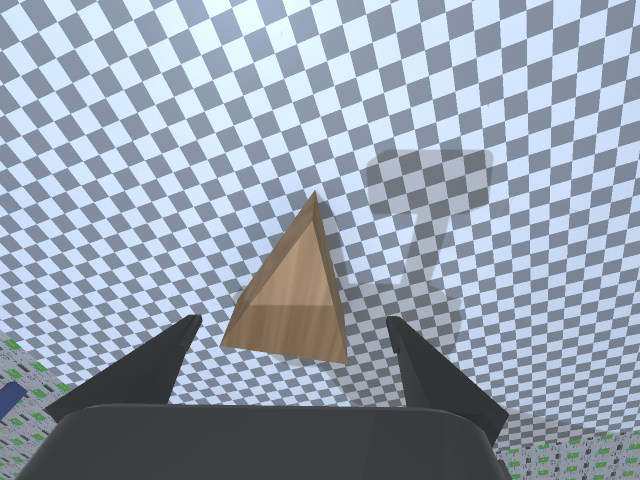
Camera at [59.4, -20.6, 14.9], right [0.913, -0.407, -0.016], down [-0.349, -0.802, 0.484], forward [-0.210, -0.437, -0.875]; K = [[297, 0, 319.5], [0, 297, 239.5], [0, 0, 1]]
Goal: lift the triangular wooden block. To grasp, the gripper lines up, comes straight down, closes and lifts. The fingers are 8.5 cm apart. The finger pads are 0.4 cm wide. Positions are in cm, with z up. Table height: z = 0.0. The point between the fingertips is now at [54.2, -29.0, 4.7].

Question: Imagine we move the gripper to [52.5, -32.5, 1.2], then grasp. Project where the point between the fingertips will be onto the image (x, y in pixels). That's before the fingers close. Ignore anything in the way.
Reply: [300, 323]

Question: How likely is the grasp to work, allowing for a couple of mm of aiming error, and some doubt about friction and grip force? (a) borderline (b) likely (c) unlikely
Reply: a

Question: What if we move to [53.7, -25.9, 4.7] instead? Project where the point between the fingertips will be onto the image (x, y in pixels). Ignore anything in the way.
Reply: [250, 270]

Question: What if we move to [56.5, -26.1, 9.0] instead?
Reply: [308, 329]
